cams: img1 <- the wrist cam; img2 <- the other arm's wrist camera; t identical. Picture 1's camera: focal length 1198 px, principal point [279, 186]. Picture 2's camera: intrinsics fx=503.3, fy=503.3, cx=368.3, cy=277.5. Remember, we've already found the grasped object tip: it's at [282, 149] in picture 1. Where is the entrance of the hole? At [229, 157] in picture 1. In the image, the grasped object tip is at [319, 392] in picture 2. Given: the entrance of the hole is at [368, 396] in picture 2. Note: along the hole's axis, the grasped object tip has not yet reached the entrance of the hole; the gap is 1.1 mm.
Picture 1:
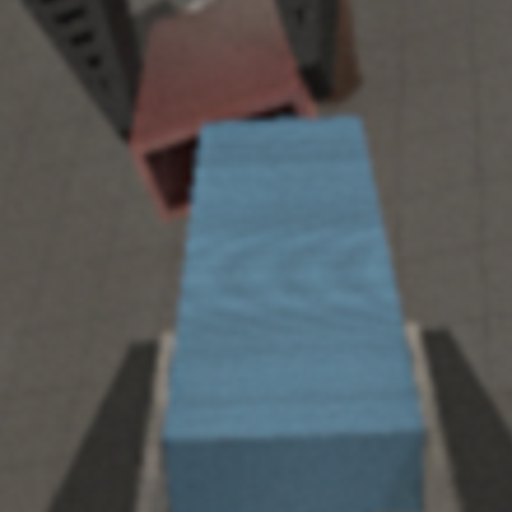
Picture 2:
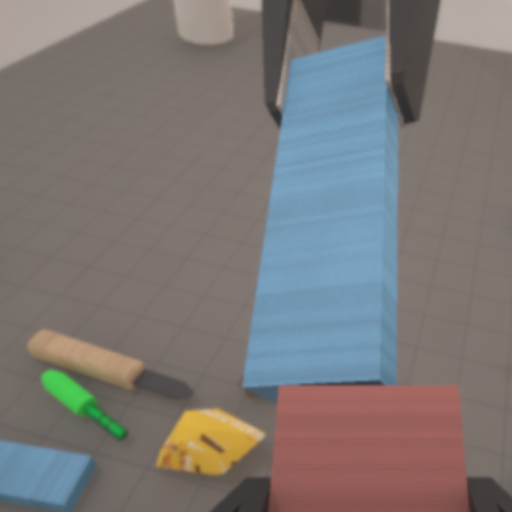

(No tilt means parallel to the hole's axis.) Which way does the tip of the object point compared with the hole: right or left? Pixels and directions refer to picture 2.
Left

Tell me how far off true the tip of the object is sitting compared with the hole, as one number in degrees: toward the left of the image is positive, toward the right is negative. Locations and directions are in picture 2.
2°

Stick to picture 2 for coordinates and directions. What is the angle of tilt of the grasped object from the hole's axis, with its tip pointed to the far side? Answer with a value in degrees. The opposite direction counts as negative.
+1

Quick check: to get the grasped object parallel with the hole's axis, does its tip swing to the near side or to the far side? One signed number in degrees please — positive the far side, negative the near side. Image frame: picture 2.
-1

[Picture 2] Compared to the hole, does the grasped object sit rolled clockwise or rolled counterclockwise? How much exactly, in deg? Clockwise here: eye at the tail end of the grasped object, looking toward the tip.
clockwise, 18°
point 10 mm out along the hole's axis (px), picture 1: [229, 183]
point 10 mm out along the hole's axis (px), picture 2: [368, 341]
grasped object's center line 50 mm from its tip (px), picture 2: [337, 164]
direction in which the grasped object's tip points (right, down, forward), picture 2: [-0.03, 0.89, -0.46]
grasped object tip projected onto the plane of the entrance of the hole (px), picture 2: [319, 398]
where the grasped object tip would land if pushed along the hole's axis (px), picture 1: [281, 146]

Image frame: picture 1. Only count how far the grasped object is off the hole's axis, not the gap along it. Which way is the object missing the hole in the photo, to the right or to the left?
It's missing it to the right.

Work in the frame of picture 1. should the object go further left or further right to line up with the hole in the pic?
further left
